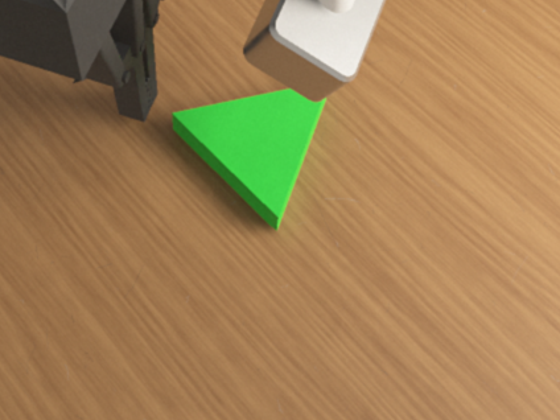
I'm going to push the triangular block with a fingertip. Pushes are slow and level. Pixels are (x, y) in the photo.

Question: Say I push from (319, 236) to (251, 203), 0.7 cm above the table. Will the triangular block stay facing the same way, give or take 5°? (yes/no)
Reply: no
